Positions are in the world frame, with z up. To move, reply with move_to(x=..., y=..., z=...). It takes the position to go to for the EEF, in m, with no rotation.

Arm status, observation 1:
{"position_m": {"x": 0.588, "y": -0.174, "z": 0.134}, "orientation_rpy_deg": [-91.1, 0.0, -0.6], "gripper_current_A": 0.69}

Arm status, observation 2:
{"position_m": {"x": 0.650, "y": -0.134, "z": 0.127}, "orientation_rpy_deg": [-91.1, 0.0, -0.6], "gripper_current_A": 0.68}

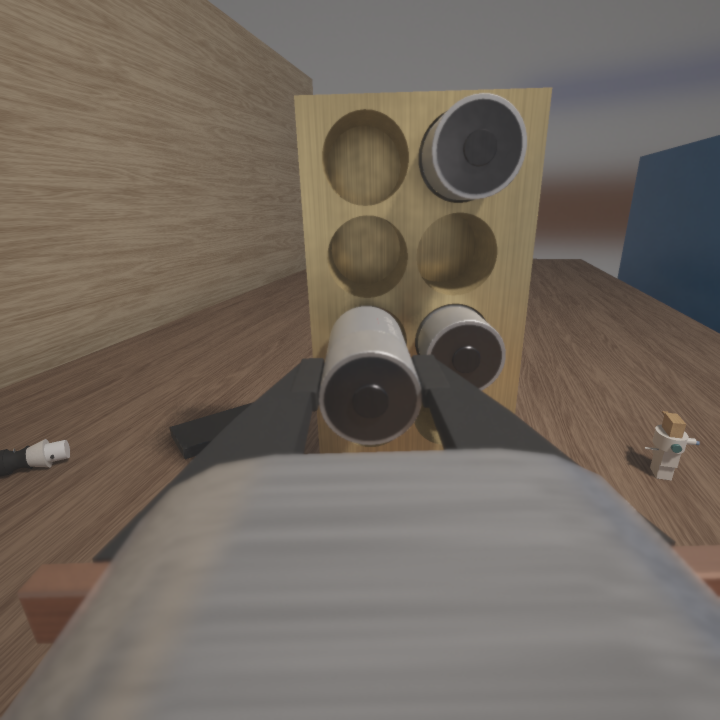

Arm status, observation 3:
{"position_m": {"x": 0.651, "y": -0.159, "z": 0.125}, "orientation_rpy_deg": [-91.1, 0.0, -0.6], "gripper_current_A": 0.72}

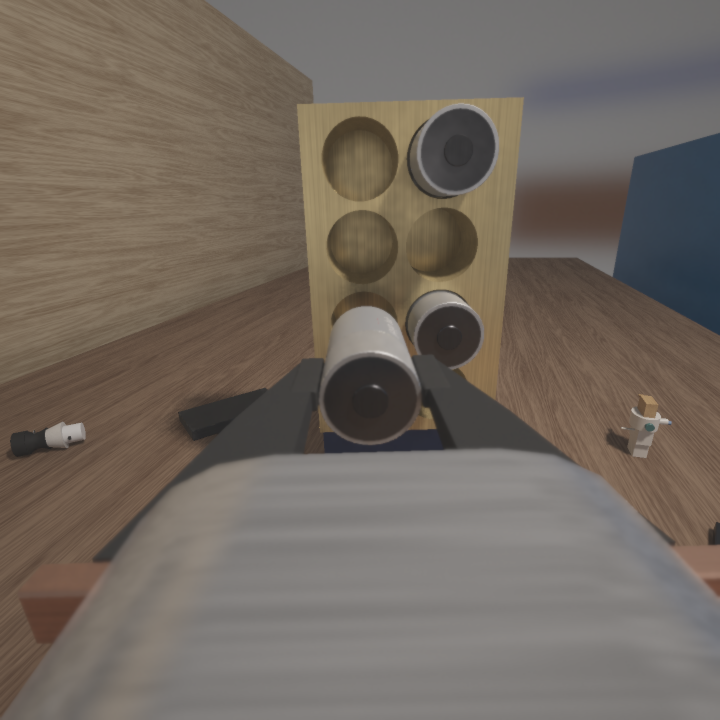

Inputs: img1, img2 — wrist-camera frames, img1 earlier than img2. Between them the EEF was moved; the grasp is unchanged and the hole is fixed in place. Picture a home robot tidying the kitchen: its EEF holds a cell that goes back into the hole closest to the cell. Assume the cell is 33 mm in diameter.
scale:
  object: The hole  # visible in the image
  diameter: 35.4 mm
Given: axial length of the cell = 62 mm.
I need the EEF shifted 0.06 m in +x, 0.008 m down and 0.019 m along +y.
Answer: move_to(x=0.711, y=-0.140, z=0.117)

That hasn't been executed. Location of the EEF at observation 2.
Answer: {"x": 0.650, "y": -0.134, "z": 0.127}

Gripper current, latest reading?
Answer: 0.72 A
